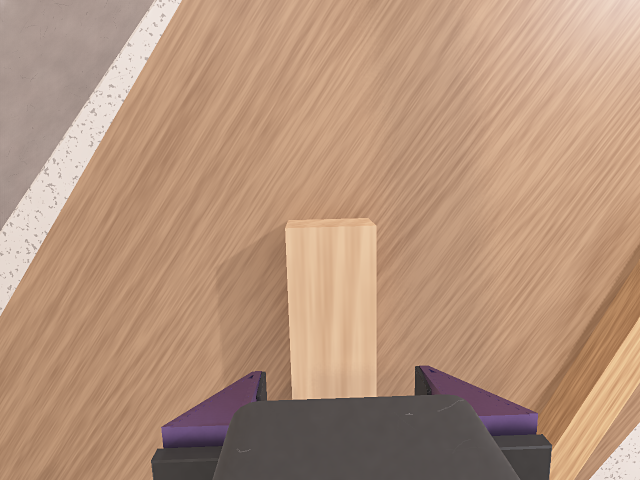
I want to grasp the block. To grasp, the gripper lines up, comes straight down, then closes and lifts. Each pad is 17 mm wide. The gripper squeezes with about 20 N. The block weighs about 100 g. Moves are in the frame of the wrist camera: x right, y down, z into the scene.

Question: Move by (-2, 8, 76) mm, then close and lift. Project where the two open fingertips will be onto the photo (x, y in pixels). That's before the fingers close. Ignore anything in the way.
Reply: (279, 357) and (382, 354)

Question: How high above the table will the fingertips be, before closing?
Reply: 4 mm

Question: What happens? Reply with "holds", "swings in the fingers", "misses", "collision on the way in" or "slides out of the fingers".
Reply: holds

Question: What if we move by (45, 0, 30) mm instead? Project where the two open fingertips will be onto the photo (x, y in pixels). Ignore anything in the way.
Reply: (369, 367) and (494, 363)

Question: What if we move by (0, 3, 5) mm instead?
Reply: (267, 394) and (410, 389)

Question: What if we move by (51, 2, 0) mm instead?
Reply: (391, 394) and (538, 389)

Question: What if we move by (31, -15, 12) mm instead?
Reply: (342, 345) and (479, 340)

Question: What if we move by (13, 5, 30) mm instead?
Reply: (301, 379) and (427, 374)

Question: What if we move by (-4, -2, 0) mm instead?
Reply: (257, 384) and (405, 379)

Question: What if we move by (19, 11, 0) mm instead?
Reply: (314, 418) and (461, 413)
